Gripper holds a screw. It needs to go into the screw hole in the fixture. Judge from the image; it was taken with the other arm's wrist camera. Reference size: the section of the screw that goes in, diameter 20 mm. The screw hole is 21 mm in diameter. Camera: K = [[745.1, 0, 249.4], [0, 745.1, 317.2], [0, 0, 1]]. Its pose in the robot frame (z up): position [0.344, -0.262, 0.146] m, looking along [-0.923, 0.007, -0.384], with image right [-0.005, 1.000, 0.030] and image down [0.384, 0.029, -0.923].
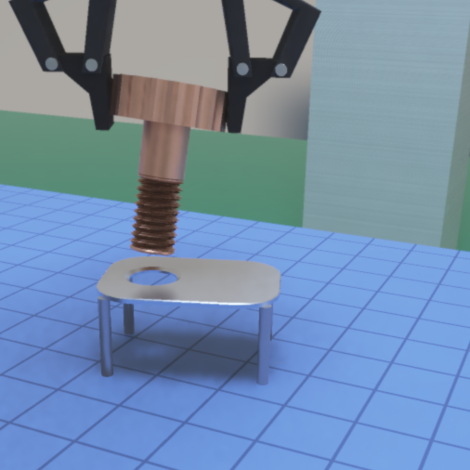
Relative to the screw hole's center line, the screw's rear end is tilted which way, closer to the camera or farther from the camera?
Farther

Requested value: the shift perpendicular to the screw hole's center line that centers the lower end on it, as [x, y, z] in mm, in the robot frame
[-0.1, 0.3, 0.0]

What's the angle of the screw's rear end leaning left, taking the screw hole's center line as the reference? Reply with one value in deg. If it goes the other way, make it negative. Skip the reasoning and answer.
-8

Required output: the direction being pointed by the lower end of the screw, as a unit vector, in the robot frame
[0.15, -0.12, -0.98]

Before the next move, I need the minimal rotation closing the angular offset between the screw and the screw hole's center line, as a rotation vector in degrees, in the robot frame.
[7, 9, 0]

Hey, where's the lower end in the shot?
[152, 250]

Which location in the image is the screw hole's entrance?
[153, 275]

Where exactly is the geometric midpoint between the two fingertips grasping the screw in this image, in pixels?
[169, 128]

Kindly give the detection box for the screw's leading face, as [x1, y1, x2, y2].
[130, 246, 173, 255]

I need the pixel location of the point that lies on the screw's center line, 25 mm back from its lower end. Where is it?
[159, 192]

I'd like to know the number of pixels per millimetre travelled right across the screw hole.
2.3

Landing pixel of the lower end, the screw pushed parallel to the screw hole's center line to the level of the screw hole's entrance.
[152, 275]

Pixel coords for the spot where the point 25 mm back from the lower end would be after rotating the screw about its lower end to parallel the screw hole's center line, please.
[150, 193]
